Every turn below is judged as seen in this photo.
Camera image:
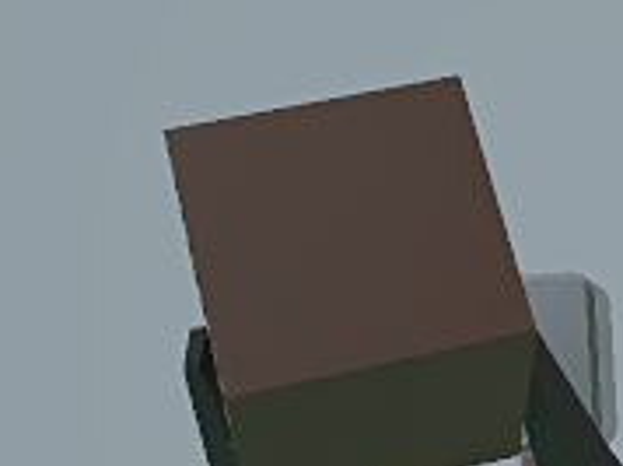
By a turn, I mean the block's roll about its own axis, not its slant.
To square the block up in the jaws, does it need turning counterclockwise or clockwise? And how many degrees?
Clockwise, 16°
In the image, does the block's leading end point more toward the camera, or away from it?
Toward
